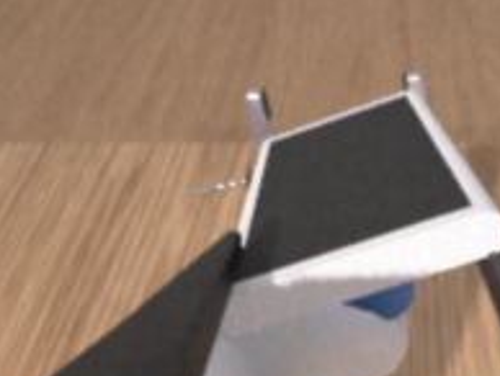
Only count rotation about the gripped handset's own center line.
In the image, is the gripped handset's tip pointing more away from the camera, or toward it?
away
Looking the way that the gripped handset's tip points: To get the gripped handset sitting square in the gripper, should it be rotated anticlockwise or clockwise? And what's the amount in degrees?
17° clockwise
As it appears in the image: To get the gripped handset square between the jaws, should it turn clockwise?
yes
